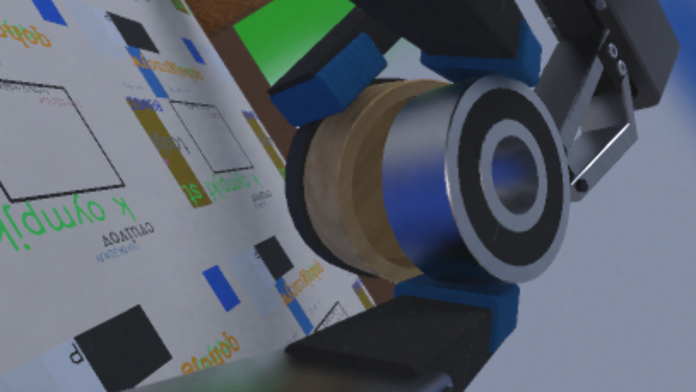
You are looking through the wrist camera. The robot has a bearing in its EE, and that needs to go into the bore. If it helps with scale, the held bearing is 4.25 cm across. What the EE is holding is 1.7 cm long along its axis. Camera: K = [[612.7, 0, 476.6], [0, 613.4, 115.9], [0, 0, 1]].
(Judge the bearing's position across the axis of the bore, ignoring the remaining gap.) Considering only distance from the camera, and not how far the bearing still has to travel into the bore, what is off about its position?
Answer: It is too close to the camera

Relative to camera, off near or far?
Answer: Near

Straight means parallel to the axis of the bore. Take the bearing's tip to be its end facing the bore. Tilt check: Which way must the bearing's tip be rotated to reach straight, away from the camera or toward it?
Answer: The tip must be rotated 11° away from the camera.

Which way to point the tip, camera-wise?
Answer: Away from the camera.

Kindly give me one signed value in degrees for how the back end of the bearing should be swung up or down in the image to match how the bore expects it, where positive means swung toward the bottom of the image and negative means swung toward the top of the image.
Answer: +11°

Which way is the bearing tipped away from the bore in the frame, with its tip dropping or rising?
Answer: dropping
